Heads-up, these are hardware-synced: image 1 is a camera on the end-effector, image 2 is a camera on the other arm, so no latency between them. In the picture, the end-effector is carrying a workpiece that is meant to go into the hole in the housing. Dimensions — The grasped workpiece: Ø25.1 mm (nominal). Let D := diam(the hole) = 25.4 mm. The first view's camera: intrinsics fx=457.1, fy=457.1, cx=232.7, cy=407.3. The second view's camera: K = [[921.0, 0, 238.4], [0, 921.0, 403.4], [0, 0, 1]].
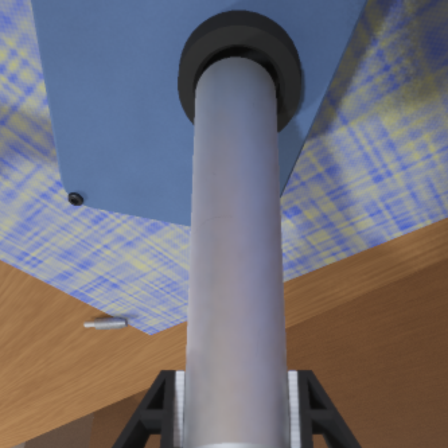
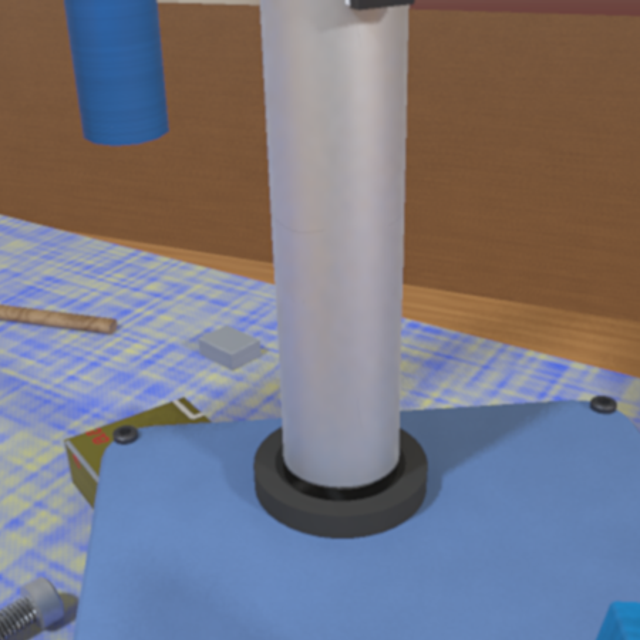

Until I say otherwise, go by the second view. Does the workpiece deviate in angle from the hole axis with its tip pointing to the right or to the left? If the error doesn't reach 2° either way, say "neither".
neither
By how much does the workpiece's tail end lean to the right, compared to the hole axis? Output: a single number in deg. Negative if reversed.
-1
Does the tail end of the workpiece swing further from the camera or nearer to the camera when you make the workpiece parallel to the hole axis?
nearer
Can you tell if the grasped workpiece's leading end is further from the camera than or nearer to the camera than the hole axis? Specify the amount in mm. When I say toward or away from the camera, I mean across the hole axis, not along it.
nearer, 1 mm
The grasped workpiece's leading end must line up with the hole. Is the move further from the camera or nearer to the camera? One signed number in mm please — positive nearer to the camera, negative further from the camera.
-1
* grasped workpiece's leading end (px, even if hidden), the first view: x=235, y=94
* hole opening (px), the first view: x=239, y=93
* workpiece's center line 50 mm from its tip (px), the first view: x=235, y=225
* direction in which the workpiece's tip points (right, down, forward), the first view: [0.00, -0.95, 0.32]
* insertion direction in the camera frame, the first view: [0.04, -0.95, 0.31]
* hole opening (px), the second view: x=339, y=460
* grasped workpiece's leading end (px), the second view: x=341, y=461
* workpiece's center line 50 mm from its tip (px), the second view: x=337, y=247
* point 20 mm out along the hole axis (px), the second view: x=340, y=384
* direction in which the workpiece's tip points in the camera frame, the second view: [0.07, 0.86, 0.50]
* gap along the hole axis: 1 mm
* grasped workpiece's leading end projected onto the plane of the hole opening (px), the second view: x=341, y=463
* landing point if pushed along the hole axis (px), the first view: x=235, y=92
